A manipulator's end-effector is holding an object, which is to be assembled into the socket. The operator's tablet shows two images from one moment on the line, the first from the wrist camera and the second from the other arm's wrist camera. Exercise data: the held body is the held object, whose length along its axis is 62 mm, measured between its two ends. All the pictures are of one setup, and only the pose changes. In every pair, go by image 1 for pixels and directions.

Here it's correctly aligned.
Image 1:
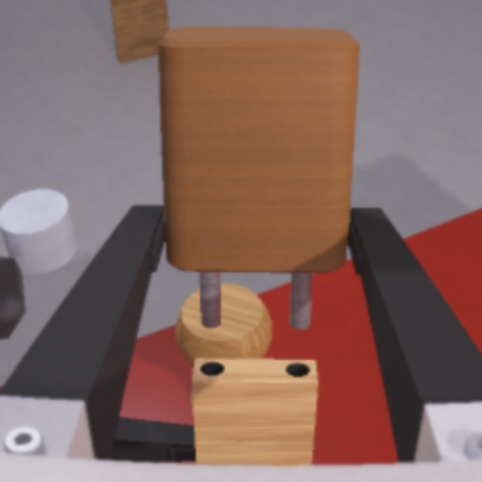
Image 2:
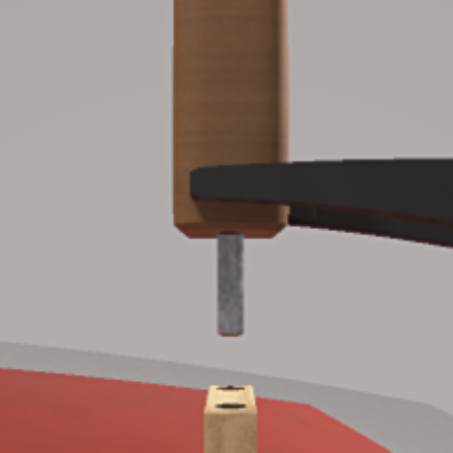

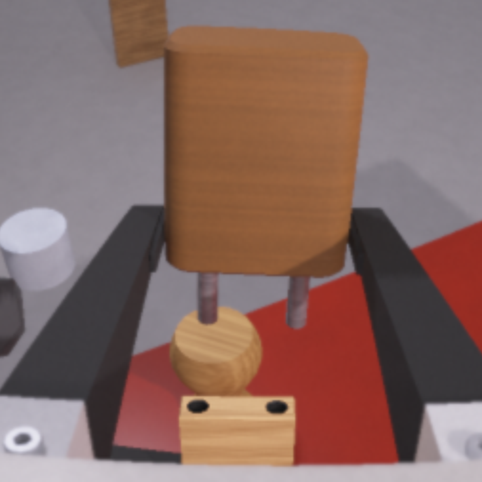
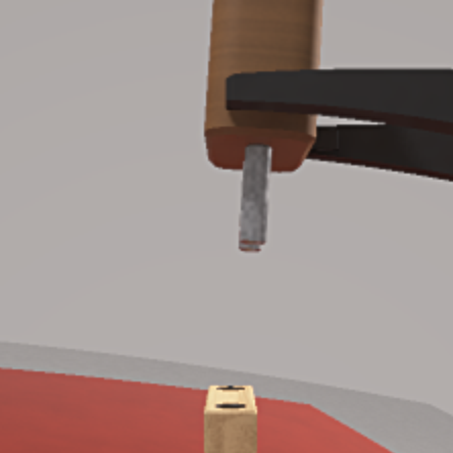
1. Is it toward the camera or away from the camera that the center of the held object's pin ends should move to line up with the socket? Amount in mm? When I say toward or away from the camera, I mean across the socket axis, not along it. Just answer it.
Away, 3.7 mm
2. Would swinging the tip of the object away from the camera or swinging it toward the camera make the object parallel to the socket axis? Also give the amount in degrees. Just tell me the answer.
Toward, 3°
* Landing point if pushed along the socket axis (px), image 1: (250, 416)
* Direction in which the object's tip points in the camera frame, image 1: [-0.05, 0.88, 0.47]

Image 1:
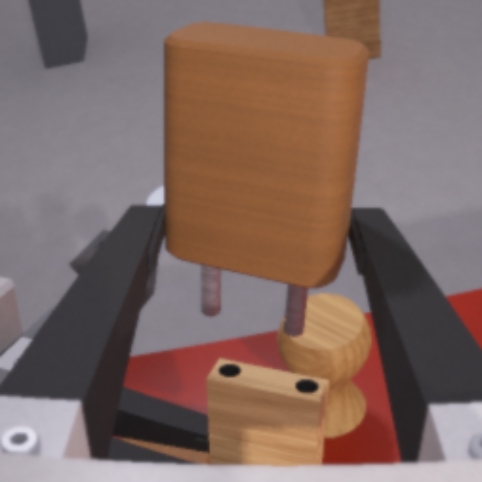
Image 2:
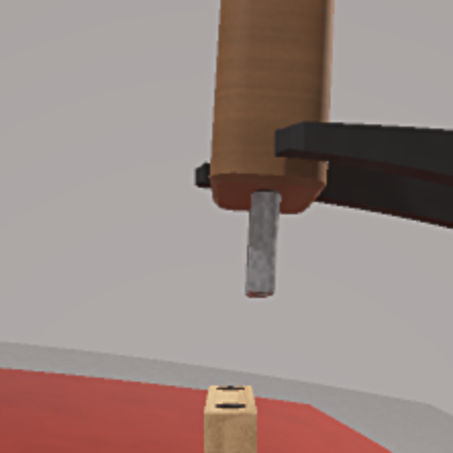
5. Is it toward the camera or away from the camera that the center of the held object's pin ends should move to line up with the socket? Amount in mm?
Away, 3.8 mm
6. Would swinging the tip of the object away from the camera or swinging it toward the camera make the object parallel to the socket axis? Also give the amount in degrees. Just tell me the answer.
Toward, 4°
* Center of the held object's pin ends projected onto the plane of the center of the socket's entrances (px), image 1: (251, 387)
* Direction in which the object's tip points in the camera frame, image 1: [-0.05, 0.88, 0.47]

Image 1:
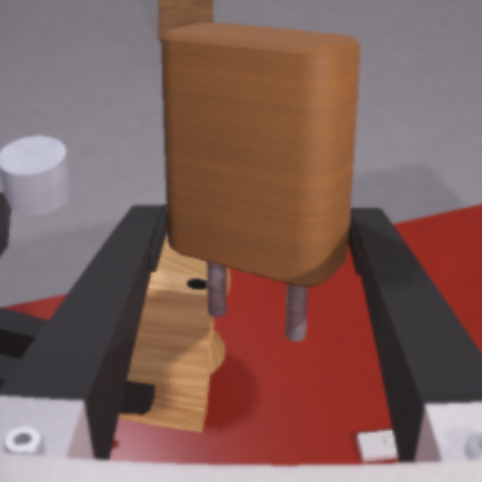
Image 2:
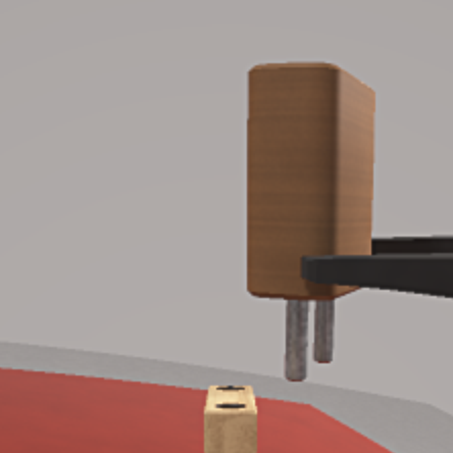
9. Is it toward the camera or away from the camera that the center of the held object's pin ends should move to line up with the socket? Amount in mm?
Away, 19.5 mm
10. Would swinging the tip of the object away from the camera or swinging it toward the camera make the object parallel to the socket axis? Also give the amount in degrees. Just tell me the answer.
Away, 1°
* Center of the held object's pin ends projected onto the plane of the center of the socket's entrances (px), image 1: (254, 331)
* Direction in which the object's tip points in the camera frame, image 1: [-0.02, 0.91, 0.41]

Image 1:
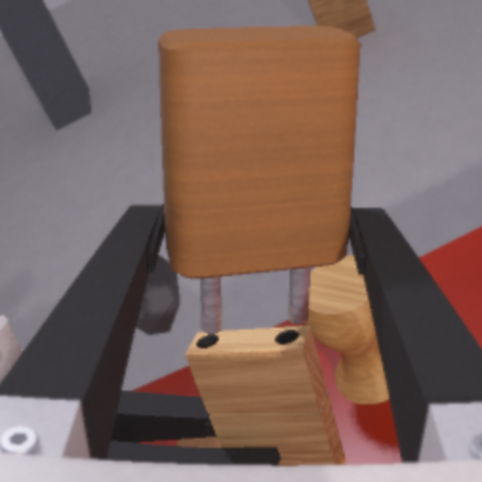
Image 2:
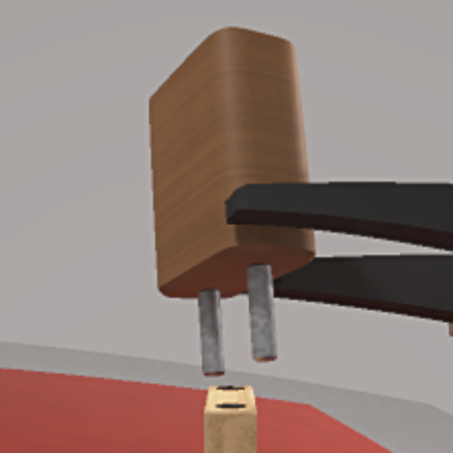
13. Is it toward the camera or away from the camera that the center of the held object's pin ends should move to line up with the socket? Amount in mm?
Away, 2.9 mm
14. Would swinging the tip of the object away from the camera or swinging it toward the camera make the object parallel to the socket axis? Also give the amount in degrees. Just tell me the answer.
Toward, 3°
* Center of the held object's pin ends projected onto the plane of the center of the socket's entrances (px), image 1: (260, 342)
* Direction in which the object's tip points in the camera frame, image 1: [-0.02, 0.91, 0.41]
